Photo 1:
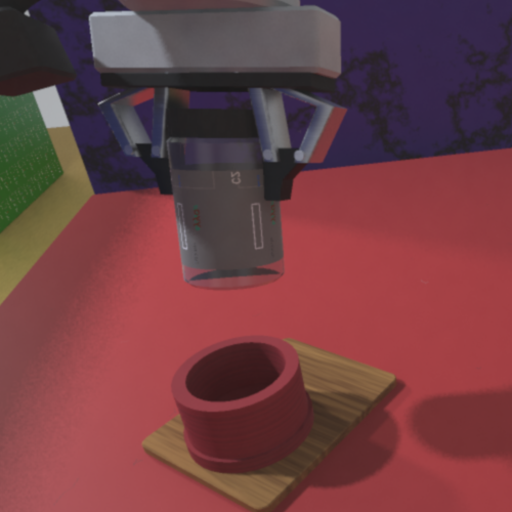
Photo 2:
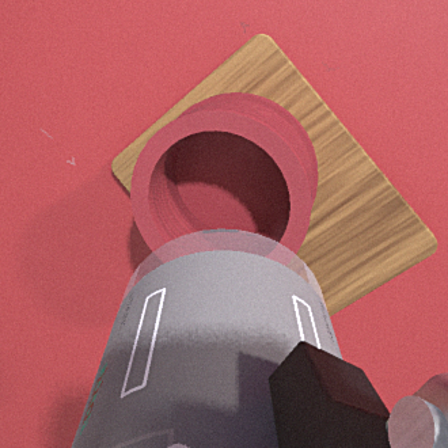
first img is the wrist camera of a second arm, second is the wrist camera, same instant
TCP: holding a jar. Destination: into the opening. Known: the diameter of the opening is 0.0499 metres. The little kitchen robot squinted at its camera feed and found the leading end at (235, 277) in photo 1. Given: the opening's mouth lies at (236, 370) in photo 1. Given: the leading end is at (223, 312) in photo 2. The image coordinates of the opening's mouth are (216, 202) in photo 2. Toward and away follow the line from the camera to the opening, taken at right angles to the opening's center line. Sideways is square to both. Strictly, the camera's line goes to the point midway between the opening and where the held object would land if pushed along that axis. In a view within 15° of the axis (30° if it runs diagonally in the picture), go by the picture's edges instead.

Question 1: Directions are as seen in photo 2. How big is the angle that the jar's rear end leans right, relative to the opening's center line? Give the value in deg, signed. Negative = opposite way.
14

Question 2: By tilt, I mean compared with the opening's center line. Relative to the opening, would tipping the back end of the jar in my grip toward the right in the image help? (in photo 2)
No

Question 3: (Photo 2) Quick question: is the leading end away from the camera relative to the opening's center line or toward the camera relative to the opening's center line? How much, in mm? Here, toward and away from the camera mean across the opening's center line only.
Away, 4 mm

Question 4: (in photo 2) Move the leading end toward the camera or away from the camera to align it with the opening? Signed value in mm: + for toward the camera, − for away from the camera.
4

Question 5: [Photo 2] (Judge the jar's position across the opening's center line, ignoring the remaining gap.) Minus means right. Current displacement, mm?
-15 mm
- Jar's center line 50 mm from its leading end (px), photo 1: (225, 175)
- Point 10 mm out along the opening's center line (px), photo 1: (232, 354)
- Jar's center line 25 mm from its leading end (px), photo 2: (221, 408)
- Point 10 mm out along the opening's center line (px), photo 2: (209, 213)
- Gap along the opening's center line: 46 mm
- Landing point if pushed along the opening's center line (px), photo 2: (252, 232)
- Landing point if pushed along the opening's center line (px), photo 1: (254, 352)
